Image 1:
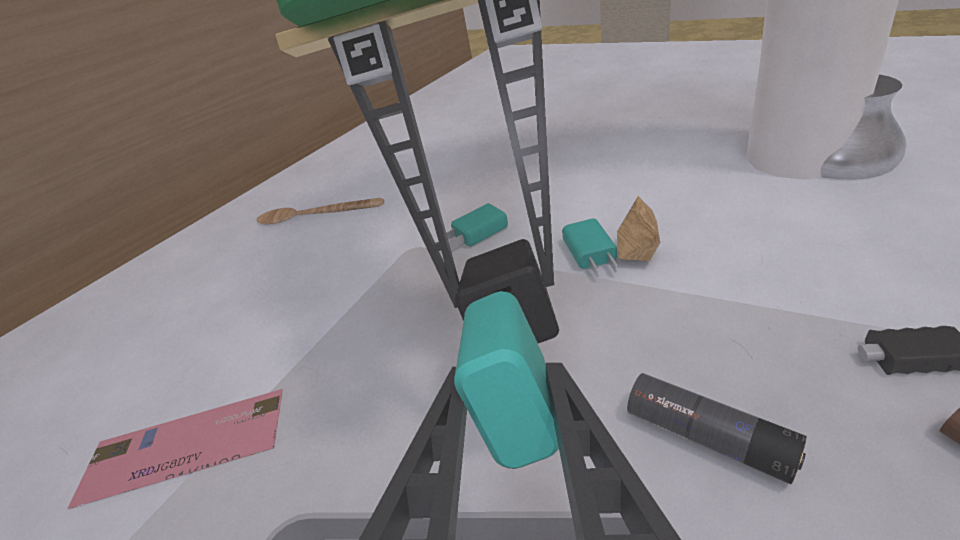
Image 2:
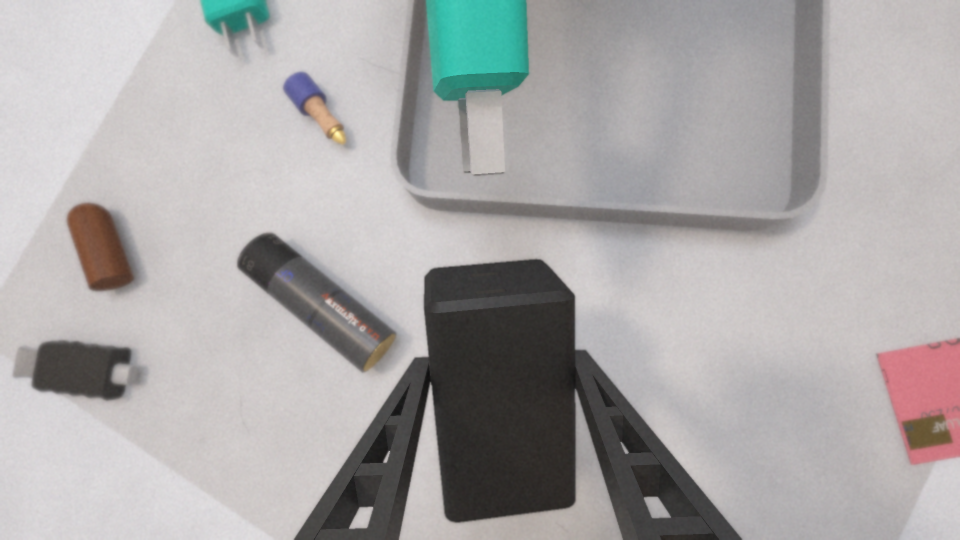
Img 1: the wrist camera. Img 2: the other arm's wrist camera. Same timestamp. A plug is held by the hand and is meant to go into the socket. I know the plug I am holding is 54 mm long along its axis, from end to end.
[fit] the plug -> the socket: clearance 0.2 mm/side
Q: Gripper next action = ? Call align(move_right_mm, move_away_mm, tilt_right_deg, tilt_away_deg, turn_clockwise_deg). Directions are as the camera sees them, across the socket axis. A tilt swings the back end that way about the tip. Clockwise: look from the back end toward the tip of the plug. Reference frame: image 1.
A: align(1.6, 5.2, -1, -2, 3)

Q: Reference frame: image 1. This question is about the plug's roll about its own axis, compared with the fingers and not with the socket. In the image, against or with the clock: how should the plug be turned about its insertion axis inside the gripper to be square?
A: with the clock

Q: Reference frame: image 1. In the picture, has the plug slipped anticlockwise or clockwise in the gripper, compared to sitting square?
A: anticlockwise

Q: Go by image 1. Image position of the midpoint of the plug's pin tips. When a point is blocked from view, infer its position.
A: [504, 317]

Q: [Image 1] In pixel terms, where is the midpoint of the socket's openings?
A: [508, 307]

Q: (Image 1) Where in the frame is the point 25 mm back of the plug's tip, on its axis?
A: [505, 353]

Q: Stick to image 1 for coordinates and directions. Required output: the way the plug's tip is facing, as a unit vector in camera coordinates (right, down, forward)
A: [0.03, -0.28, 0.96]

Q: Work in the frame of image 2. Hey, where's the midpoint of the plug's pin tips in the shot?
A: [482, 173]

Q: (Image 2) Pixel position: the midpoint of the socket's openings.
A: [487, 282]

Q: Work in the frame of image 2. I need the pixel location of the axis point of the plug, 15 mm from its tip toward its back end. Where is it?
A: [477, 94]

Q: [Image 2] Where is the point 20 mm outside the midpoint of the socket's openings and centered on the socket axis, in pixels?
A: [481, 193]

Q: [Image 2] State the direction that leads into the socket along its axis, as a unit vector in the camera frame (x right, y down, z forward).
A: [0.06, 0.96, 0.29]

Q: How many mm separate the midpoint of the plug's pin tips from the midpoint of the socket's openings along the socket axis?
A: 25 mm

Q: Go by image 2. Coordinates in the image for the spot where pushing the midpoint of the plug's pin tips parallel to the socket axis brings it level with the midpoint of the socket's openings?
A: [489, 290]

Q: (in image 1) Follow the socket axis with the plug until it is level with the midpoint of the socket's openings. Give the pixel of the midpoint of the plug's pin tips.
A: [503, 293]
